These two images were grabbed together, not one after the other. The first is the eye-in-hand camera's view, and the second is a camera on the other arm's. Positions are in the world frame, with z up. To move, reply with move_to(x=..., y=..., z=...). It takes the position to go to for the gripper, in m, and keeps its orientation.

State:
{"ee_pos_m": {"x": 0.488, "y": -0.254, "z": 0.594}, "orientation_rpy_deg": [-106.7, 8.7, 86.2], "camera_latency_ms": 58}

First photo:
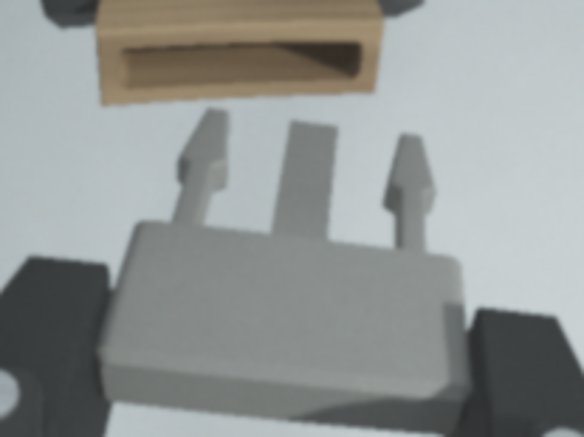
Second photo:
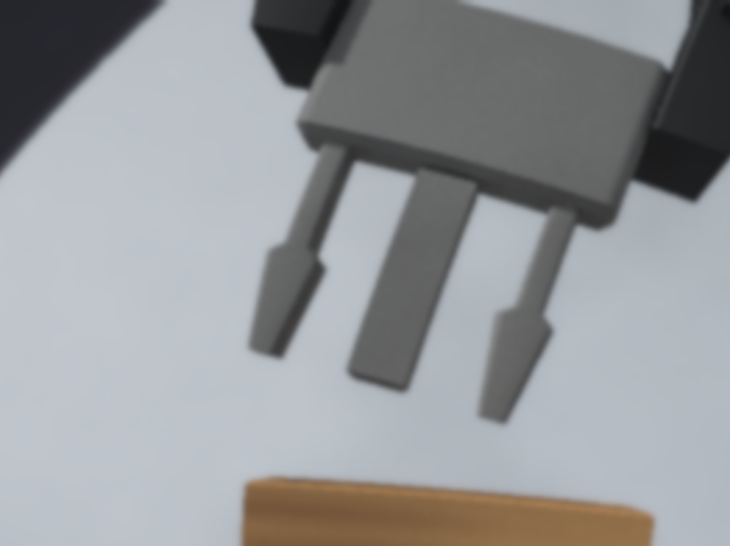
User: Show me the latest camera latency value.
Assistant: 58 ms
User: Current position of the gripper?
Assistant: {"x": 0.488, "y": -0.254, "z": 0.594}
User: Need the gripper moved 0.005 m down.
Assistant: move_to(x=0.488, y=-0.254, z=0.589)
